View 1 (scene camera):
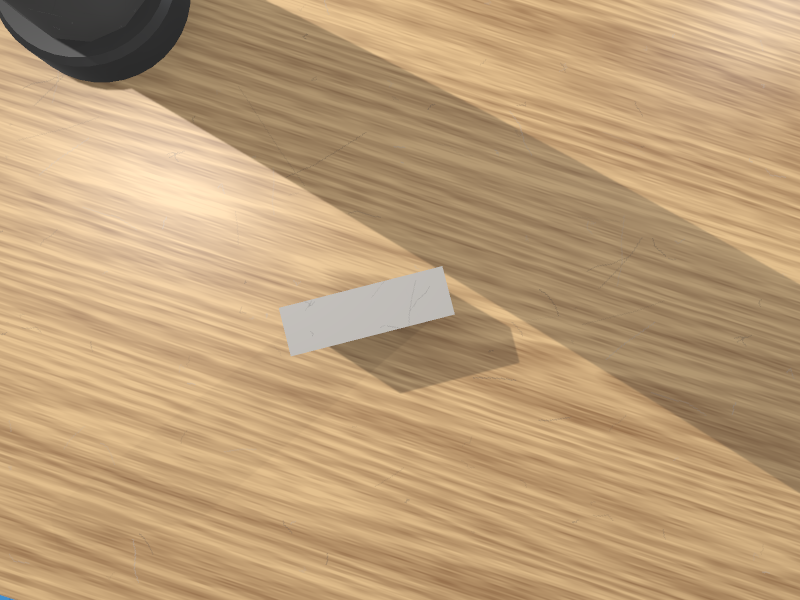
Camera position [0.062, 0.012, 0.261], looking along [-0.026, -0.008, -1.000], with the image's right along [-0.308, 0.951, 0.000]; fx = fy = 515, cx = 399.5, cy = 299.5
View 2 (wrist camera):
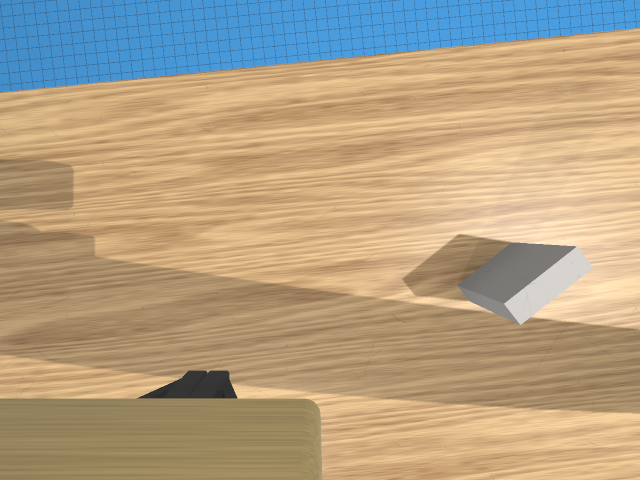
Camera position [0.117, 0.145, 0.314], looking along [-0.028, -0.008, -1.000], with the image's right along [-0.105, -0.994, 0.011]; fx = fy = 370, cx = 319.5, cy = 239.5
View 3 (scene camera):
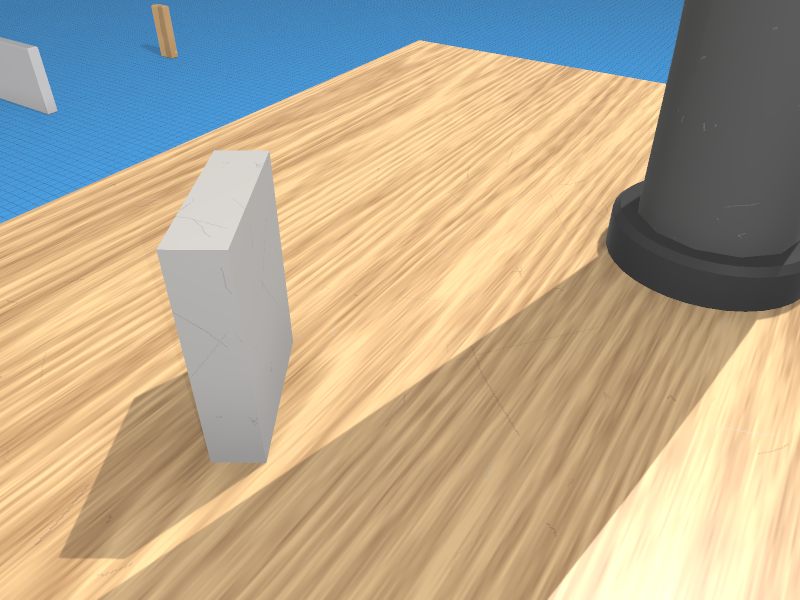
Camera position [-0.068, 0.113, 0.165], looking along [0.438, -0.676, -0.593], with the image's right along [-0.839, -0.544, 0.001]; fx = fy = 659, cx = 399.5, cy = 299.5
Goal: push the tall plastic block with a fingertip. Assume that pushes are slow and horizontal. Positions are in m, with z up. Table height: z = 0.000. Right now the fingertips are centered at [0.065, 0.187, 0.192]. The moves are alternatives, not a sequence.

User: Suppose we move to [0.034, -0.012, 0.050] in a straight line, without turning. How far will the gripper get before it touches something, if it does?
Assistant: About 0.197 m

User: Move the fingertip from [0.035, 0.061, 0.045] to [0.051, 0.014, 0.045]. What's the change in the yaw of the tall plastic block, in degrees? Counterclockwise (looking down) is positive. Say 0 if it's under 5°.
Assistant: 20

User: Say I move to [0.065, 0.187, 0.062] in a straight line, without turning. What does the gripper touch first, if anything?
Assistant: Nothing
